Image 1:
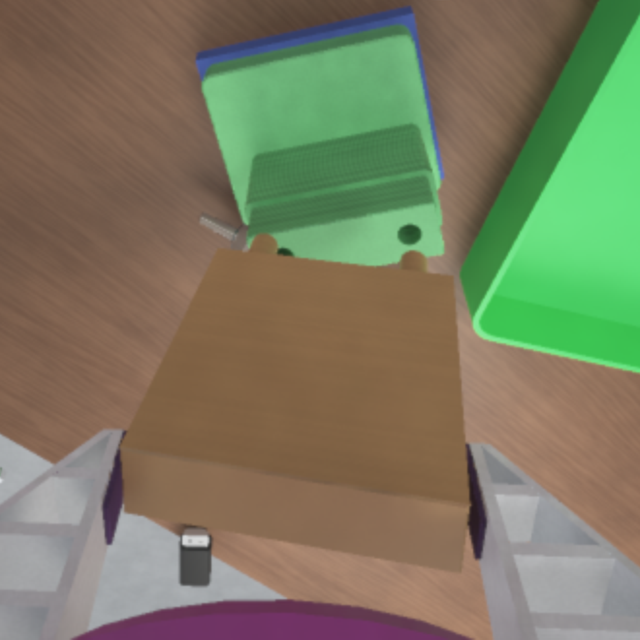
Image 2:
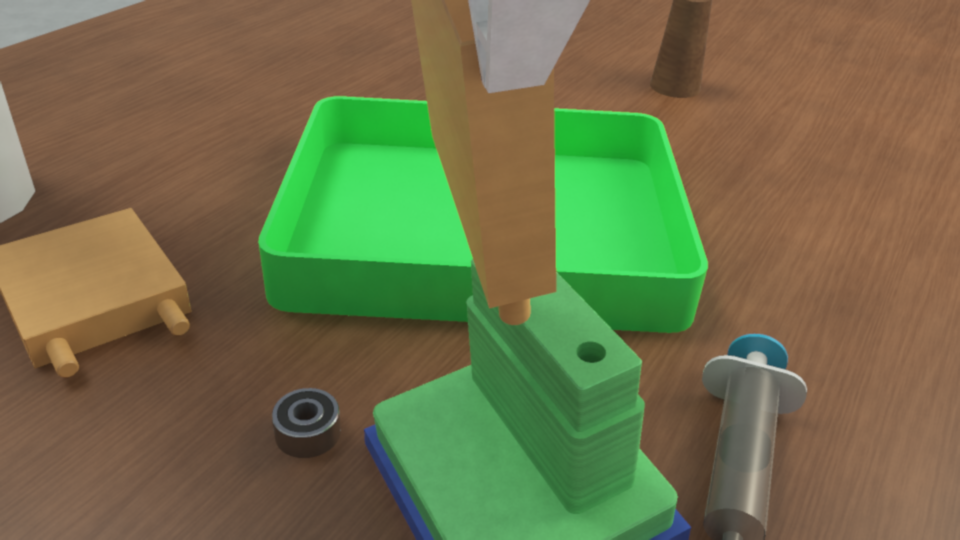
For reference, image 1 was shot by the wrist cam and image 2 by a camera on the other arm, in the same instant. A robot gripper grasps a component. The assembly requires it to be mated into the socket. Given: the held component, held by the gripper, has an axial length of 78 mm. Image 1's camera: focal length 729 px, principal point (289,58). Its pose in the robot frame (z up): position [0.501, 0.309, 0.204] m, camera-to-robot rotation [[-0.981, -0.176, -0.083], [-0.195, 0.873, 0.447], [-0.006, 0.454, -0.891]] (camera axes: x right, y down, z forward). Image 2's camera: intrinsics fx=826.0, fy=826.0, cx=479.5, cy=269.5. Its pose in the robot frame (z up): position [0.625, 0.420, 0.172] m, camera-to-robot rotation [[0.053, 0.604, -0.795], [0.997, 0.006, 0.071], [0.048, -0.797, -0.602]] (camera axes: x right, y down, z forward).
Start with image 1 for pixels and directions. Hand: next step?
Tilt the component's rear end 8° to the right and 5° away from the viewer, pivoting on its tip. Twist it 14° anticlockwise, as seen from its rear end. Move the component 0.21 cm to the right and 1.60 cm away from the viewer. Then guide it straight in.
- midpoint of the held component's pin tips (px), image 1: (338,252)
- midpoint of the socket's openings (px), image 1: (345,246)
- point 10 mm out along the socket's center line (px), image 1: (346,267)
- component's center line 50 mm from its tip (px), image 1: (311,386)
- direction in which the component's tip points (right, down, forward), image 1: [0.17, -0.29, 0.94]
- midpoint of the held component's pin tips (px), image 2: (493,252)
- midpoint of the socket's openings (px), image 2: (549,306)
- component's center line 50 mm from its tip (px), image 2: (476,82)
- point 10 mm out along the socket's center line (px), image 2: (550,278)
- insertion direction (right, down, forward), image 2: [0.04, 0.77, 0.64]
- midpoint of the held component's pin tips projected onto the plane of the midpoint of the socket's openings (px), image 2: (496,326)
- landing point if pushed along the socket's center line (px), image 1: (335,201)
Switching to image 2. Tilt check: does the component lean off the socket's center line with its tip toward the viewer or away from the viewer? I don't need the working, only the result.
away
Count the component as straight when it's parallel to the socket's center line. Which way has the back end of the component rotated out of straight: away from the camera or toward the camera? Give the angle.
Toward the camera, 9°
